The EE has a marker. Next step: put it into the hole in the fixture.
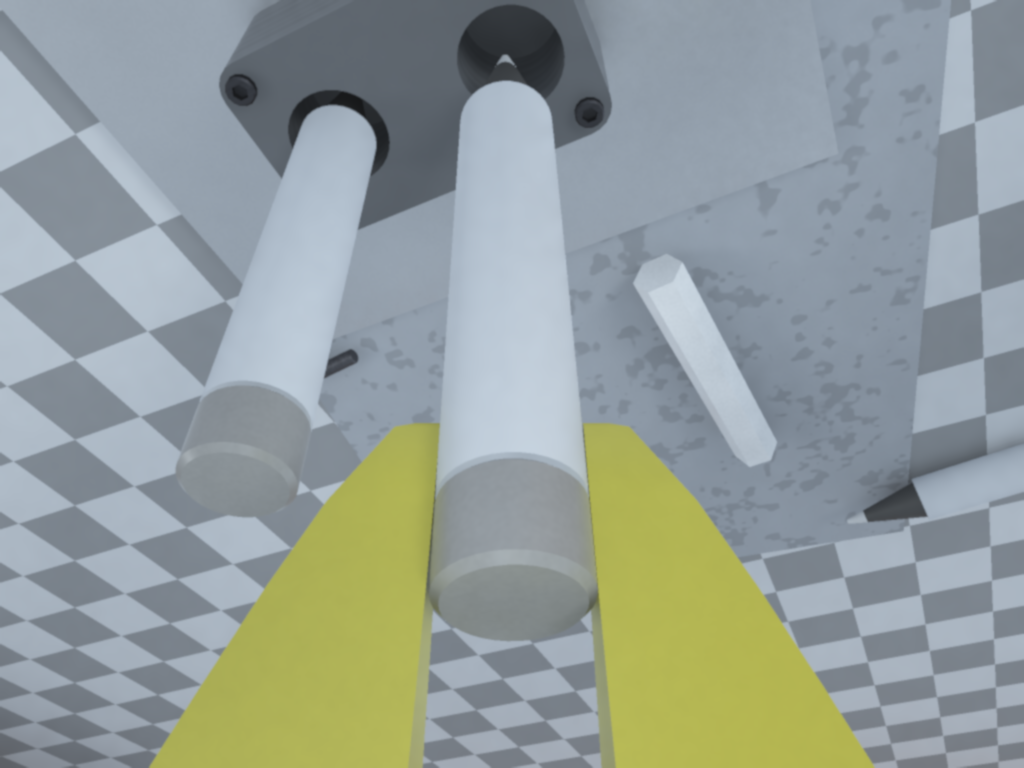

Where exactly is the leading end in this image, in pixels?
(505, 58)
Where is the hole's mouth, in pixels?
(510, 60)
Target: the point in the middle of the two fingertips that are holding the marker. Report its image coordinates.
(512, 436)
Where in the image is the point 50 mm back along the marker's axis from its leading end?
(507, 187)
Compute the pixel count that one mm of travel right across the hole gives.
4.7
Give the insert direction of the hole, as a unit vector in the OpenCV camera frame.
[0.00, -0.71, 0.70]
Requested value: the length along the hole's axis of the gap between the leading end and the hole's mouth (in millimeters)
1.7 mm
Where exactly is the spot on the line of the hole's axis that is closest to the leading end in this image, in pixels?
(510, 63)
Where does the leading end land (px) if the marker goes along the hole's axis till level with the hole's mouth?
(505, 55)
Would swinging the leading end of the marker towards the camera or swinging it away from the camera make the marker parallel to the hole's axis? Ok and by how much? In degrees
0°
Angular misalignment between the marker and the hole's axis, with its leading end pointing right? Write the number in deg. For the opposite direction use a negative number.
-1
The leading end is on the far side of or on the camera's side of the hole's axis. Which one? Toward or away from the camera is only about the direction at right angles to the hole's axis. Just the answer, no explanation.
camera's side
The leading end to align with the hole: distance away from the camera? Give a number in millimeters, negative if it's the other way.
1.1
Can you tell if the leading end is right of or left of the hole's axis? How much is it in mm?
left, 1.2 mm
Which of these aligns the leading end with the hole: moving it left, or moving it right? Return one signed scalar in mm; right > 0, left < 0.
1.2
